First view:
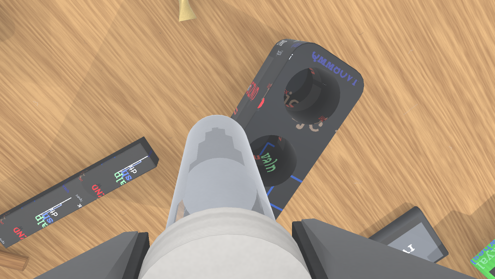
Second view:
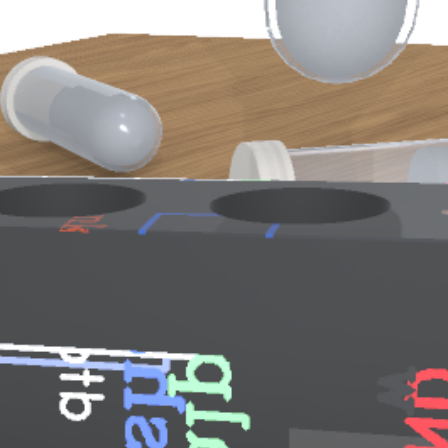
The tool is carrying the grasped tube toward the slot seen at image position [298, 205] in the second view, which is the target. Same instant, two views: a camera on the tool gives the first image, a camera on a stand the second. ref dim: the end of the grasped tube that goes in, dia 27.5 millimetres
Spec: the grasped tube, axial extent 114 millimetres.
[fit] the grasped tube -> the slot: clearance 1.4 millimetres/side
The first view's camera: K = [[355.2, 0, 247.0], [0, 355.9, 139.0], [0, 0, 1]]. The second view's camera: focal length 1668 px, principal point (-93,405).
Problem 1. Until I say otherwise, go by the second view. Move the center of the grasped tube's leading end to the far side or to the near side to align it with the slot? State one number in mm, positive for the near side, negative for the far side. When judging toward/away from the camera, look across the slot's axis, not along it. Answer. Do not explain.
34.6
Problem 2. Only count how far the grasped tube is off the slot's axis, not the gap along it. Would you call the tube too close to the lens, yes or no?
No
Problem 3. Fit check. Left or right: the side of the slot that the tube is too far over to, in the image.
Right
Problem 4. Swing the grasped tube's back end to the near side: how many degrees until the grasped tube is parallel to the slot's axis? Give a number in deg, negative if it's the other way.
1.2
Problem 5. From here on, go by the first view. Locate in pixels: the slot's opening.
(269,161)
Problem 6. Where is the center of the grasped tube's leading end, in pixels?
(216,137)
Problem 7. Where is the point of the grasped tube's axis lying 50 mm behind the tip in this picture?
(218,177)
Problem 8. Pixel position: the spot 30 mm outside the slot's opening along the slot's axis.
(280,184)
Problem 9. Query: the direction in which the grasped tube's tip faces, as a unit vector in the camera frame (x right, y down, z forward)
[-0.10, -0.28, 0.95]
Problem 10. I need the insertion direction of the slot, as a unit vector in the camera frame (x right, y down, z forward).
[-0.11, -0.30, 0.95]
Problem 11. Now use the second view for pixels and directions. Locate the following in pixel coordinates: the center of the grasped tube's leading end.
(337,81)
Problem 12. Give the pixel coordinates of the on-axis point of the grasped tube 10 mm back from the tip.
(339,26)
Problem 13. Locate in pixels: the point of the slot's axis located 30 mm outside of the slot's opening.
(303,24)
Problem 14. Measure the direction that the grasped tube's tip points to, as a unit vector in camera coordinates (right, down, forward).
[0.03, 0.95, 0.30]
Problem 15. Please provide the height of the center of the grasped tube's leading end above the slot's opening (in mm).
15.9 mm
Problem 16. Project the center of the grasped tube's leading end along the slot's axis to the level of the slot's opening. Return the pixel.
(334,167)
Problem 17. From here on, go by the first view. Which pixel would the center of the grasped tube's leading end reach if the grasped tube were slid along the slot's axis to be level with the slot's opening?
(216,128)
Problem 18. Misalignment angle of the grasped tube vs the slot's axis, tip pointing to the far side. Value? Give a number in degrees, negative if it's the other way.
1.4
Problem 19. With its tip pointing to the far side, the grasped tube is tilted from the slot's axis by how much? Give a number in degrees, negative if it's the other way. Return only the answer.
1.4
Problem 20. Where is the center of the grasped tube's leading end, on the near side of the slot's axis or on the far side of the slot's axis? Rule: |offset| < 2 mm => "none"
Near side
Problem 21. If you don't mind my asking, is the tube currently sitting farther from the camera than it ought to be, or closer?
closer
